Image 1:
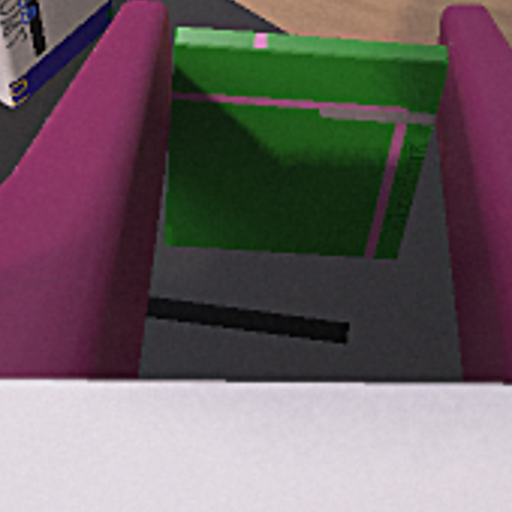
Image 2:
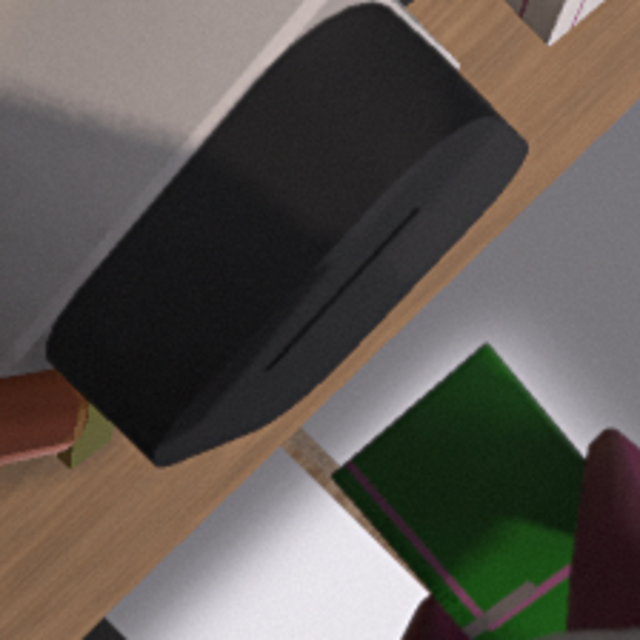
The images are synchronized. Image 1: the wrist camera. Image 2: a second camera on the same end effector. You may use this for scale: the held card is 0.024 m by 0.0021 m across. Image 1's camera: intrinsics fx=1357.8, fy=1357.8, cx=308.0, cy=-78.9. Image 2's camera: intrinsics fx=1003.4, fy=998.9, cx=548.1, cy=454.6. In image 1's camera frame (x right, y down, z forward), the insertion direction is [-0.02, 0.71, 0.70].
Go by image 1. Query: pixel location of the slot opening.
(237, 318)
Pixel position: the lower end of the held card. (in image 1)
(280, 245)
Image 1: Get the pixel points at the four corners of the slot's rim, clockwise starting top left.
(131, 293), (349, 323), (346, 344), (126, 314)
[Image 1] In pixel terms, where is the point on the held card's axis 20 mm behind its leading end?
(299, 127)
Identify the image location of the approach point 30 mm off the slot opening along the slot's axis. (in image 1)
(231, 158)
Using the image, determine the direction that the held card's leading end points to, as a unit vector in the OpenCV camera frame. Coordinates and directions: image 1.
[-0.10, 0.71, 0.70]
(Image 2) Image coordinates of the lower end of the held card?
(406, 410)
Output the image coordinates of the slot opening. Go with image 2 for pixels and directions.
(340, 292)
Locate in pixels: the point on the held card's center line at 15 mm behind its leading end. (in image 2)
(494, 514)
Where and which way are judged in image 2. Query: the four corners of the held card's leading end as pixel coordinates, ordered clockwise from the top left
(329, 476), (482, 344), (487, 341), (336, 470)
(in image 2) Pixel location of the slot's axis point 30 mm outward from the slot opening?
(537, 491)
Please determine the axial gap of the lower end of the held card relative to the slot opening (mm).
13.7
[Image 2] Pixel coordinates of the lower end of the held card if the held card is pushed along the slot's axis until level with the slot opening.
(317, 321)
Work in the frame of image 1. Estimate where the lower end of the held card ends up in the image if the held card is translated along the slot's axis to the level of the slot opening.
(280, 312)
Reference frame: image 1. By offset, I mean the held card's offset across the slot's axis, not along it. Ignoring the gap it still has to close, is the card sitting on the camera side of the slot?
No
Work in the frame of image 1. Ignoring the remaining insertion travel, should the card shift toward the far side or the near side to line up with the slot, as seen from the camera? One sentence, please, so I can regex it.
It should shift toward the near side.
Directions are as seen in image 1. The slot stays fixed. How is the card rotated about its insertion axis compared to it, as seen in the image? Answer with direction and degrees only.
counterclockwise 8 degrees
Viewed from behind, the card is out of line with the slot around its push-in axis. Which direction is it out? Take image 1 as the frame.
Counterclockwise
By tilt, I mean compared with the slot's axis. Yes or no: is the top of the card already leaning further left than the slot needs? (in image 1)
no
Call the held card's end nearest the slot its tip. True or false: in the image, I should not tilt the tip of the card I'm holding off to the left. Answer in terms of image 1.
True
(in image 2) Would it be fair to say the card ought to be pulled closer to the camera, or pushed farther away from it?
pulled
